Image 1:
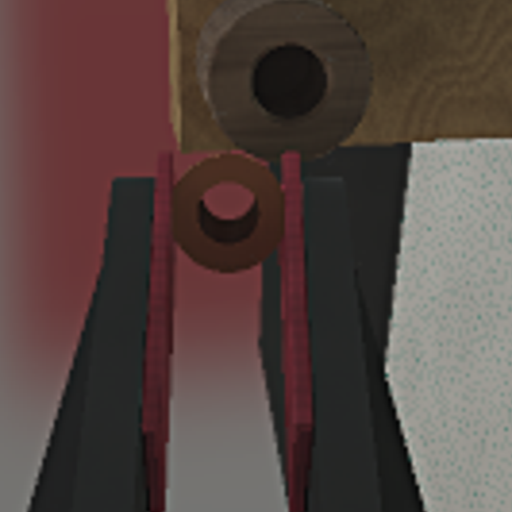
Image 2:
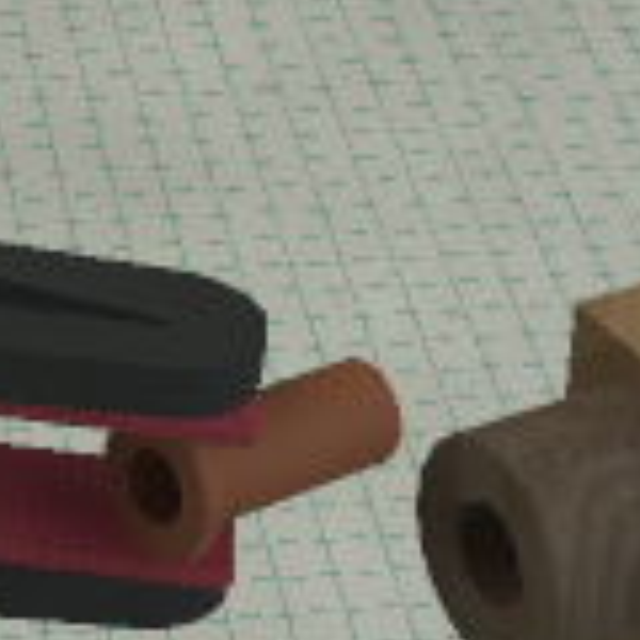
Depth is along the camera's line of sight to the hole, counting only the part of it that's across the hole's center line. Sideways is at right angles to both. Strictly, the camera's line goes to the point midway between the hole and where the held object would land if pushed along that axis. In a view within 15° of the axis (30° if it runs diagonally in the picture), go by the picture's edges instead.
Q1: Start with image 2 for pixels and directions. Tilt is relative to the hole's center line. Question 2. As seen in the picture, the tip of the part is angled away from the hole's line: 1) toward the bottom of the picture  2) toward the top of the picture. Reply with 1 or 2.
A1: 2
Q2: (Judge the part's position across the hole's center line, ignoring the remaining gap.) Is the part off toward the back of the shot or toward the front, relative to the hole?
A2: Toward the back
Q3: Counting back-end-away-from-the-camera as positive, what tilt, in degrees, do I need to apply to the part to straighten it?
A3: 12 degrees
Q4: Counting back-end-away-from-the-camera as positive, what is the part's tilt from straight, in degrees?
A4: -12 degrees
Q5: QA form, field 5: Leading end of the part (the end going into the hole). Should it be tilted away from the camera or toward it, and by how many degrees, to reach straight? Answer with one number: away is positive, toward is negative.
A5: -12°
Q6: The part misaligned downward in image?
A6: No
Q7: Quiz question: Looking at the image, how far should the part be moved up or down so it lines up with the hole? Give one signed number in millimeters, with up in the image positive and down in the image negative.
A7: -15 mm
